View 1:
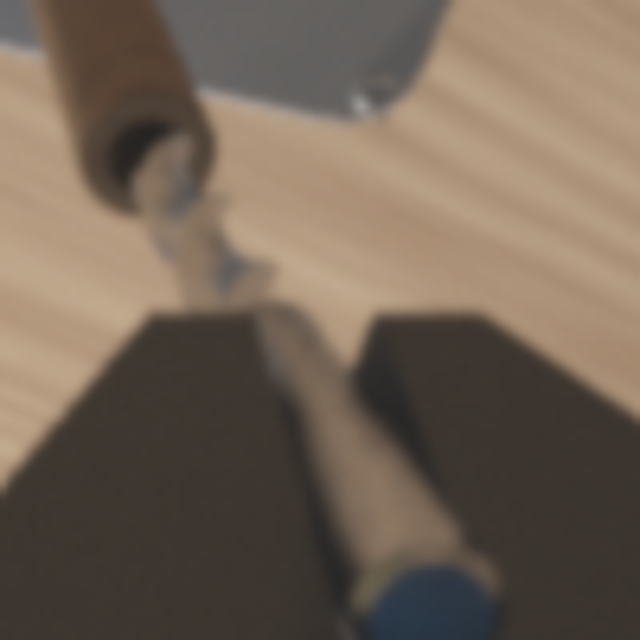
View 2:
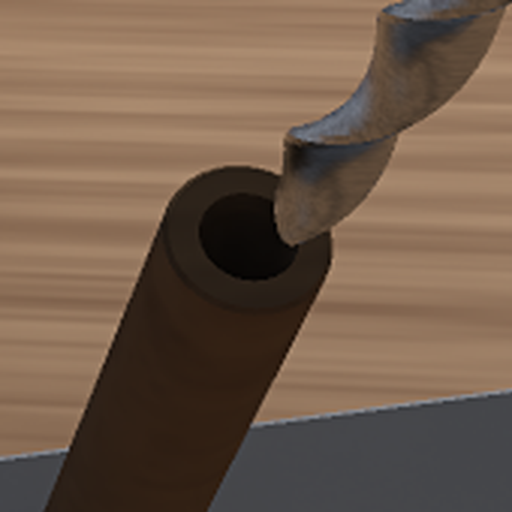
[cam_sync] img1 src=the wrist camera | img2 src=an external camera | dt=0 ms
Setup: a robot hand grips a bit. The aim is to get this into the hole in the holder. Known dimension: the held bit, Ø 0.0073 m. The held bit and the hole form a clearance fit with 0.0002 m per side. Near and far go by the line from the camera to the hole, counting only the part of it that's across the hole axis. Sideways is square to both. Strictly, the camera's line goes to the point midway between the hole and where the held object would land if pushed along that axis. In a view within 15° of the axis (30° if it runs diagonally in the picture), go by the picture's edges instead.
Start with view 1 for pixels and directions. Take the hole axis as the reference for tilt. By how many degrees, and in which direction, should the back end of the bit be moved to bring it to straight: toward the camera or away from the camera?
9°, away from the camera
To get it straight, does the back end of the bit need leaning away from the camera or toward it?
Away from the camera
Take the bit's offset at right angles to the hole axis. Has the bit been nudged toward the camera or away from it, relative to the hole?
Toward it
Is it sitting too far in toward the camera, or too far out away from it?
Too far in toward the camera
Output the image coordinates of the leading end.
(161, 170)
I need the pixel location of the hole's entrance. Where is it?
(147, 156)
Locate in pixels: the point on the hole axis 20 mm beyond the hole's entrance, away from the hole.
(183, 252)
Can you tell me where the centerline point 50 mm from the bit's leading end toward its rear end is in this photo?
(279, 367)
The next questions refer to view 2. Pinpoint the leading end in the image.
(296, 199)
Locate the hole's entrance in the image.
(248, 236)
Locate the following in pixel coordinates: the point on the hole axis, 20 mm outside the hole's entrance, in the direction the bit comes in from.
(318, 85)
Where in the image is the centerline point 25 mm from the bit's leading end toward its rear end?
(425, 43)
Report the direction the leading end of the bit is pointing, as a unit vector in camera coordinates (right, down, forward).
[-0.16, 0.25, 0.96]
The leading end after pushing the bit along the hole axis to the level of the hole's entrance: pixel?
(267, 262)
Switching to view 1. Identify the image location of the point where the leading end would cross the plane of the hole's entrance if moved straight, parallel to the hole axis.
(146, 131)
